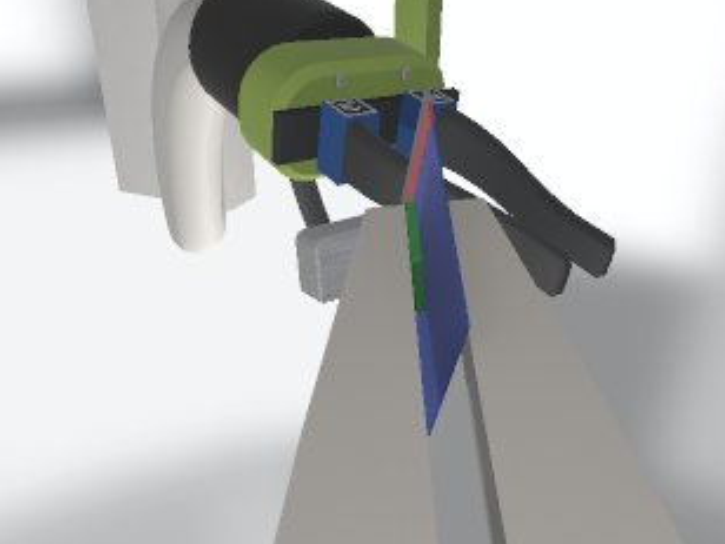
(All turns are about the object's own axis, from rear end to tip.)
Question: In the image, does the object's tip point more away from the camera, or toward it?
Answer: Away
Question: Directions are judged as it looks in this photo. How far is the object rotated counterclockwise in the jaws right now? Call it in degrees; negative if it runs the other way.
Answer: -13
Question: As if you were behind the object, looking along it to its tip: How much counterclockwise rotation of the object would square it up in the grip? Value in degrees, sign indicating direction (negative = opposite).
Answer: 13
